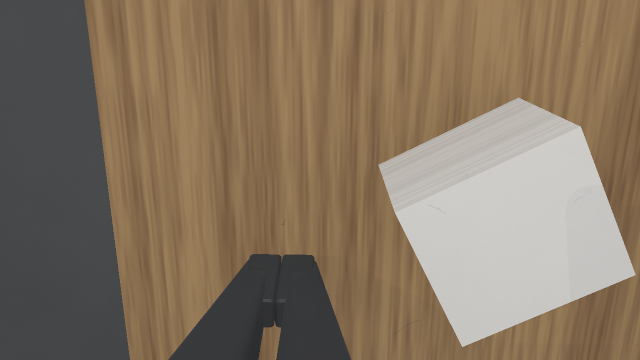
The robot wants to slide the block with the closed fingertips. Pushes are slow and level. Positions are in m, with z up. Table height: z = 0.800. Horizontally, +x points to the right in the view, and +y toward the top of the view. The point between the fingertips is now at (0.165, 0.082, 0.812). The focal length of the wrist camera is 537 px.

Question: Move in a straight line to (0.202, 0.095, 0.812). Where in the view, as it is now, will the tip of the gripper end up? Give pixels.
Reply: (428, 222)

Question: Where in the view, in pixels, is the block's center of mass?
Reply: (492, 213)

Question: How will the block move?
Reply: It slides along with almost no turn.

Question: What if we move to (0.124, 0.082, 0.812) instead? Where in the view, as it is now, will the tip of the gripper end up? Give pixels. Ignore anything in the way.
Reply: (126, 265)
